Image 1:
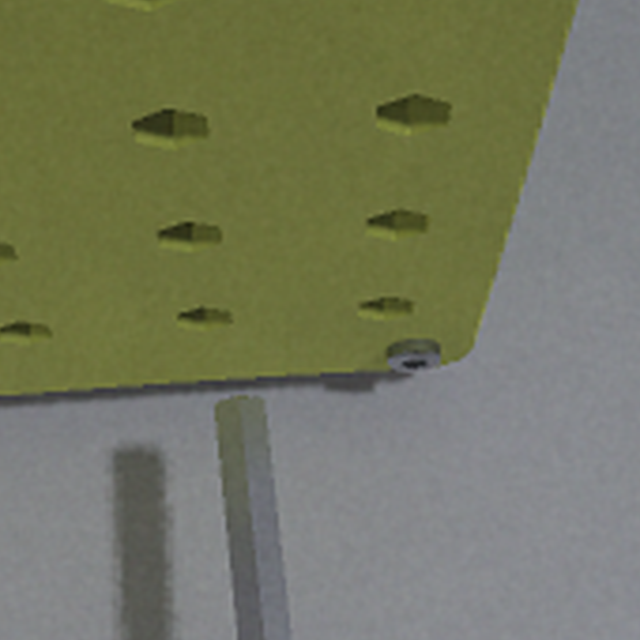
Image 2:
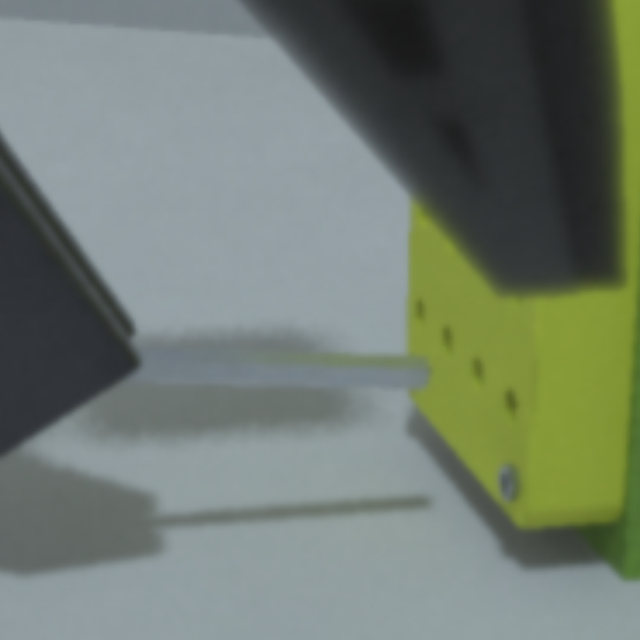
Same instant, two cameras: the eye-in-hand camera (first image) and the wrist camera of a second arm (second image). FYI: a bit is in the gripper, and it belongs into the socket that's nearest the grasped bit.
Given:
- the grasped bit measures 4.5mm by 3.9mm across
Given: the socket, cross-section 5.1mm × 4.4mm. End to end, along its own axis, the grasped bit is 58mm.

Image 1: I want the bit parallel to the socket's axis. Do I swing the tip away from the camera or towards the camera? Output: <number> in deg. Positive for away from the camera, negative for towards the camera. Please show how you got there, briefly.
If it were straight, the bit would be seen about 71° from end-on
It's seen about 66° from end-on
Its rear end leans 71 - 66 = 5° towards the camera, so its tip points away from the camera
=> -5
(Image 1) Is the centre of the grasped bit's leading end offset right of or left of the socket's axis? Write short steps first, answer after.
Tip at x=239, y=405, socket at x=204, y=319
Gap along the axis ≈ 7.9 mm
Pushed straight in, it lands at x=234, y=312
Its miss has a component of 30.7 px right
Scale that way ≈ 12.61 px/mm
Offset = 30.7 / 12.61 = 2.4 mm
=> Right
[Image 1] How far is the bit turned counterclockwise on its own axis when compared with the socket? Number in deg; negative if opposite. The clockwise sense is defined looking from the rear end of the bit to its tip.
0
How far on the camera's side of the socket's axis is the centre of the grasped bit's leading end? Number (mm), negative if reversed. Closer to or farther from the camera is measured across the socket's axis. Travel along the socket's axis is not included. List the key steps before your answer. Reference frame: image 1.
Image 1: tip at x=239, y=405, socket at x=204, y=319
Image 2: tip at x=425, y=372, socket at x=477, y=372
Let g be the gap along the axis, d the offset away from image 1's camera, and s the offset to the right in image 1
s ≈ 2.4 mm
In image 1 it looks 6.8 mm out along the axis: 0.92 g + 0.38 d = 6.8
In image 2 it looks -0.3 mm across the axis (down is positive): 0.94 d + 0.34 s = -0.3
Solving: g = 7.9 mm, d = -1.2 mm
=> 1.2
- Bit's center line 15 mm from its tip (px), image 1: x=259, y=589
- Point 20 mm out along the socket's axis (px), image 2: x=329, y=380
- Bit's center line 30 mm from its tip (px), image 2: x=196, y=366
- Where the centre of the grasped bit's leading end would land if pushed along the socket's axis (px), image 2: x=483, y=369
